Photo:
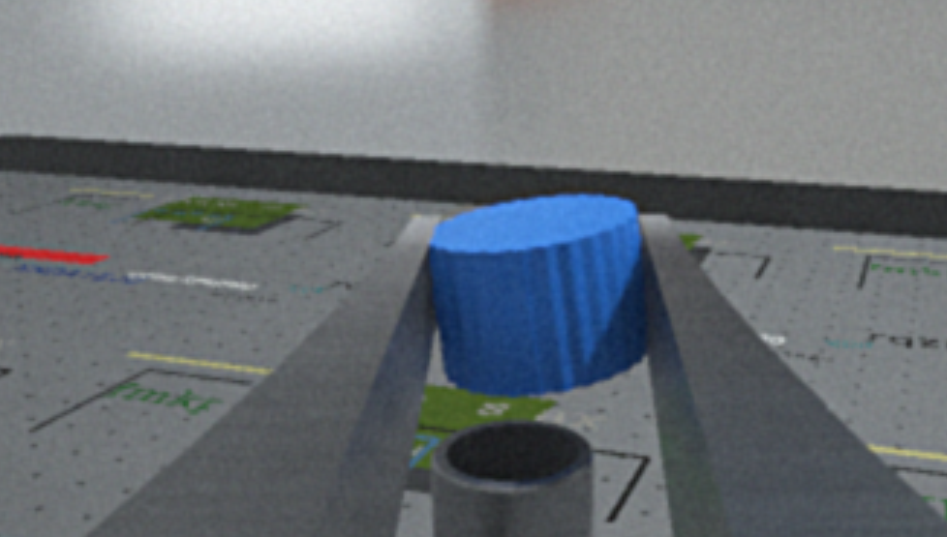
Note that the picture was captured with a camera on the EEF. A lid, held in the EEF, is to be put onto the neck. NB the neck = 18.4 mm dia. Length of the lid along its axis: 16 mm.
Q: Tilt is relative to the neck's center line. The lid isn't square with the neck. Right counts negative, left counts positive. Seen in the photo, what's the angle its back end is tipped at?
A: 7.2°
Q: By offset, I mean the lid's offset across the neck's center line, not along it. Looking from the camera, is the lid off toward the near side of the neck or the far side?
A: Far side
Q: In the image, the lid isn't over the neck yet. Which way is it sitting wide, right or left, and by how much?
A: Right, 4 mm
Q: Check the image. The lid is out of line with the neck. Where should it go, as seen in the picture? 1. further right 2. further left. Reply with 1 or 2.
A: 2
